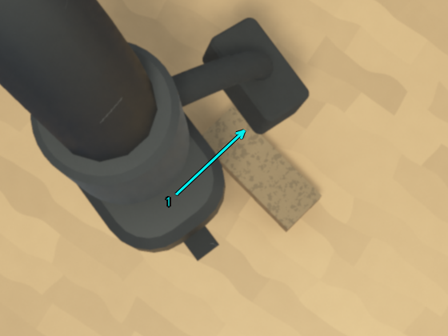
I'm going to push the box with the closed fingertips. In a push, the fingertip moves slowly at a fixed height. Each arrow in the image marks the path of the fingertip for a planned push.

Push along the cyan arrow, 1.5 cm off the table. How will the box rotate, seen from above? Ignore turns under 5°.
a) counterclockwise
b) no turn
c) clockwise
c
